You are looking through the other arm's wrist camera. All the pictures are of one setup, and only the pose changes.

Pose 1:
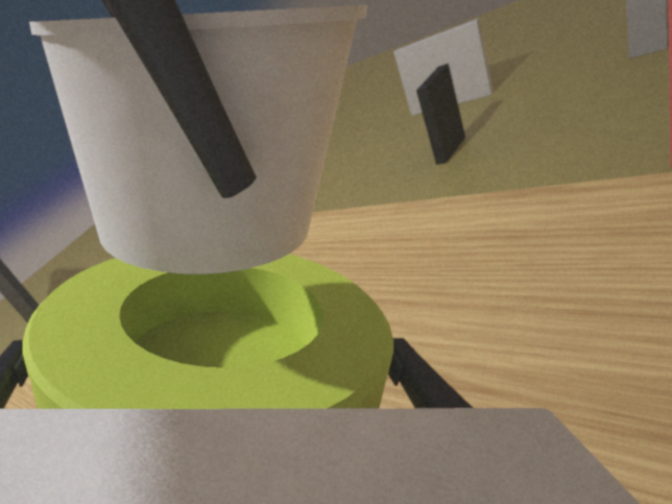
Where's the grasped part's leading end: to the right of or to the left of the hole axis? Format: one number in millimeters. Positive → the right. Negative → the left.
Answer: -5

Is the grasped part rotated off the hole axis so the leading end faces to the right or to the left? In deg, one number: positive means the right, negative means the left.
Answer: 1
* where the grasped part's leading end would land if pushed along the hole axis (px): (204, 308)

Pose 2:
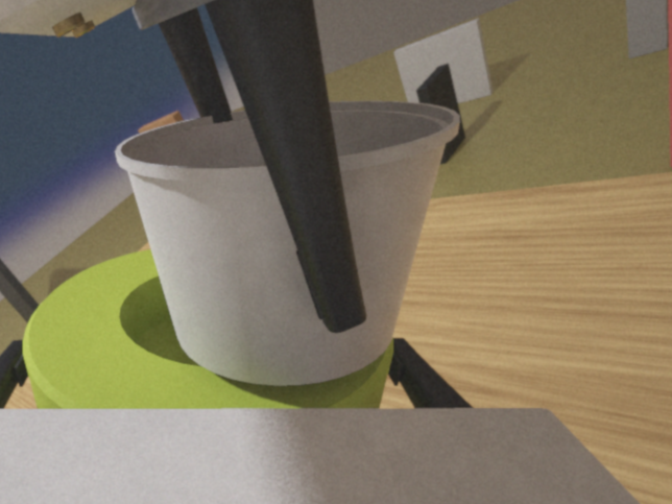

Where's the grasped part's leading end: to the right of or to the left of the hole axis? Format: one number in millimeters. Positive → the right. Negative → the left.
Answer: 17

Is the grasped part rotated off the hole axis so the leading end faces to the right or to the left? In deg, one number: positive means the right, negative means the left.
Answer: 5
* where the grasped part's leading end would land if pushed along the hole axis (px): (279, 334)

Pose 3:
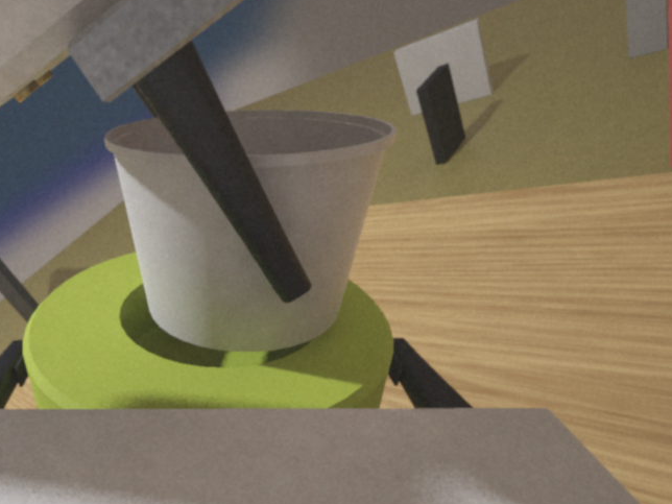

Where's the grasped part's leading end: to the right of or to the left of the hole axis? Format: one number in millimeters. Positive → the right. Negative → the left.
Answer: 7

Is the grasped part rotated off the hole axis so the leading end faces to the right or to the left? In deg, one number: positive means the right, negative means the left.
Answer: 1
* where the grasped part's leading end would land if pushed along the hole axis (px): (242, 305)

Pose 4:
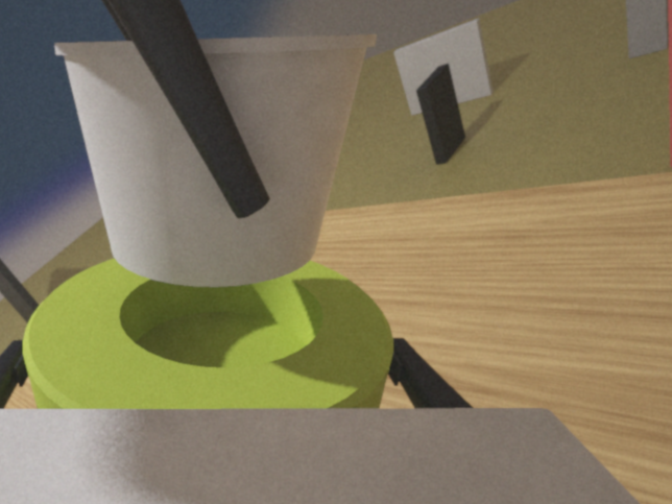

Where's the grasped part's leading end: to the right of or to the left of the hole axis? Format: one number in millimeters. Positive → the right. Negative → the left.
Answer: -2

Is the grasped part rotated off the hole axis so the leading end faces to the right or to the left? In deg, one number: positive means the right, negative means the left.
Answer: 0
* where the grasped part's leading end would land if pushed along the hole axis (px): (212, 307)

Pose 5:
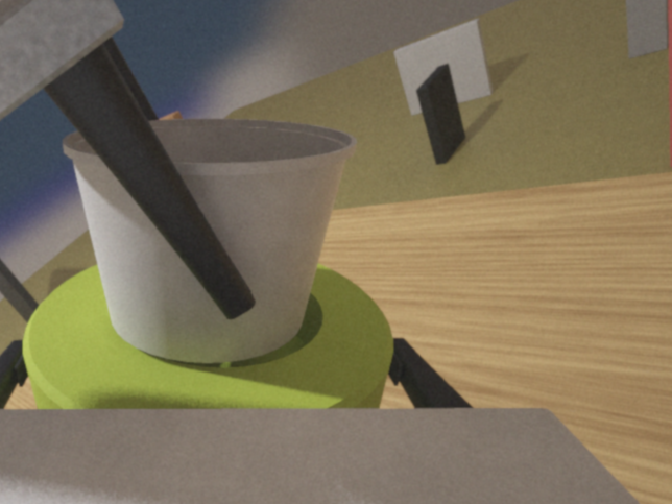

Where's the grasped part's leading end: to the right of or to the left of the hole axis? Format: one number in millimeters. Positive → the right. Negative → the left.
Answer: -4

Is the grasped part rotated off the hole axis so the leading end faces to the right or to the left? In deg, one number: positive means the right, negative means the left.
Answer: -1
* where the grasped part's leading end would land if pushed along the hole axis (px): (206, 312)

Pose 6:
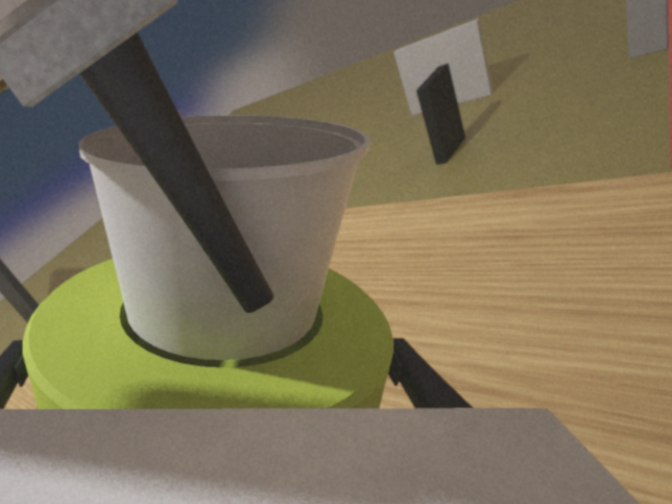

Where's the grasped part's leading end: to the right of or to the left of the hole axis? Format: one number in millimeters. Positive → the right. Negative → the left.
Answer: 0

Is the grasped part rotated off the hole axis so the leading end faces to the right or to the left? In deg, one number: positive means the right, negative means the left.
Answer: 0
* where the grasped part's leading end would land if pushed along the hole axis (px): (219, 307)

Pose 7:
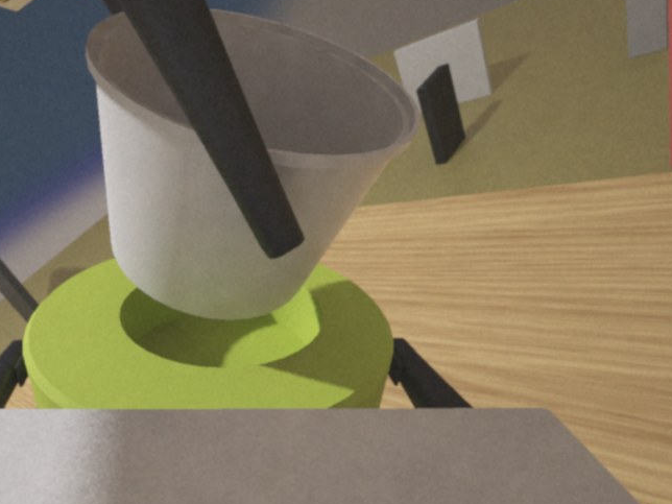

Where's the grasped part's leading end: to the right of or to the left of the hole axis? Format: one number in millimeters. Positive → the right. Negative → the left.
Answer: -3

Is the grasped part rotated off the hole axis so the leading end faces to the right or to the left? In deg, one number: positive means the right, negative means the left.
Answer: -12
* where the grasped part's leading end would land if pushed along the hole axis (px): (210, 303)

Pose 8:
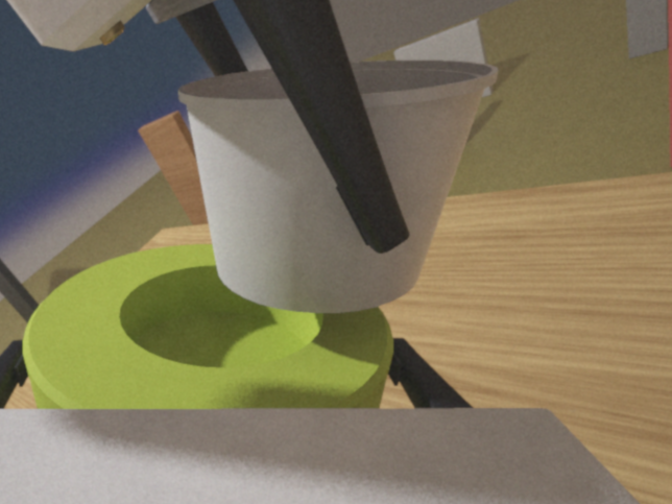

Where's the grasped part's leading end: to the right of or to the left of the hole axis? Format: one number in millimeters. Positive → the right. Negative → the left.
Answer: 26

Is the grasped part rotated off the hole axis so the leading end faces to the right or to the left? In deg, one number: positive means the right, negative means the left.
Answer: 3
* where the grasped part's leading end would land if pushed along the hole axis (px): (308, 302)
